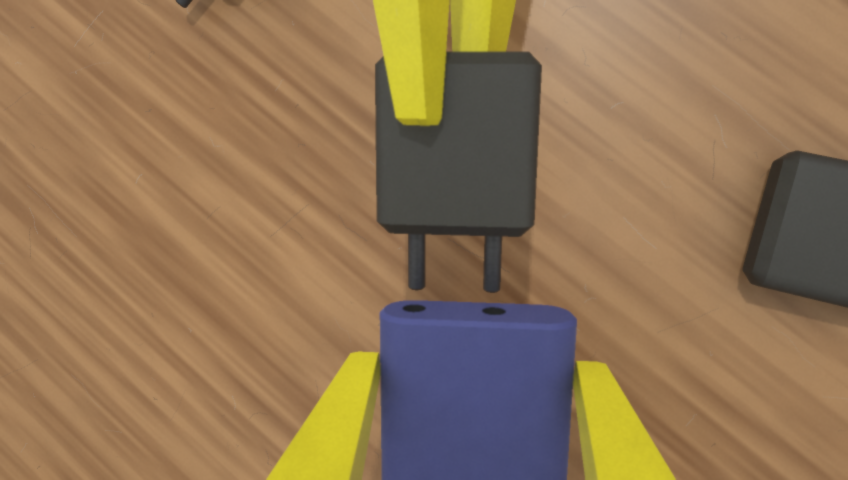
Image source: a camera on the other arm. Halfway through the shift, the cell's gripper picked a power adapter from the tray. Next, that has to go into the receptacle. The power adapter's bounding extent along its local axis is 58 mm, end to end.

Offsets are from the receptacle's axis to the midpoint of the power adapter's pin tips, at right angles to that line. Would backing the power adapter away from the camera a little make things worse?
Yes
